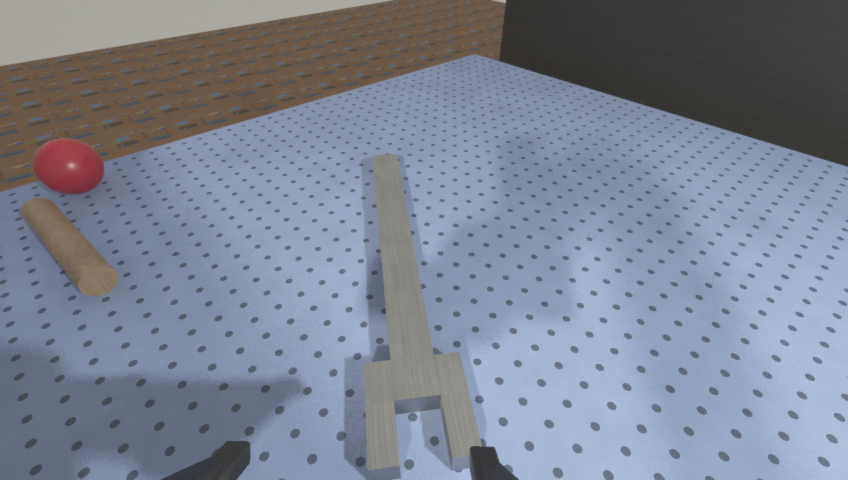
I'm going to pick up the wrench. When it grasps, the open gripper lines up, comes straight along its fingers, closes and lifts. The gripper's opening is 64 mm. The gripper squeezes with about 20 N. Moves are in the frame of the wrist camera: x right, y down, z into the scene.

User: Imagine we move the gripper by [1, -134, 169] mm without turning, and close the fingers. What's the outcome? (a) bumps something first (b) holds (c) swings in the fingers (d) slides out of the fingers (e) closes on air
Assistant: e

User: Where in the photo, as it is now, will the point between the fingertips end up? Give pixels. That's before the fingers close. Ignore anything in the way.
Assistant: [398, 137]

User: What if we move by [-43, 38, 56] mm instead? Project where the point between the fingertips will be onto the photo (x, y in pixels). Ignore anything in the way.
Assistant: [278, 476]

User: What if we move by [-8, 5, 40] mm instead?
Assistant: [354, 414]
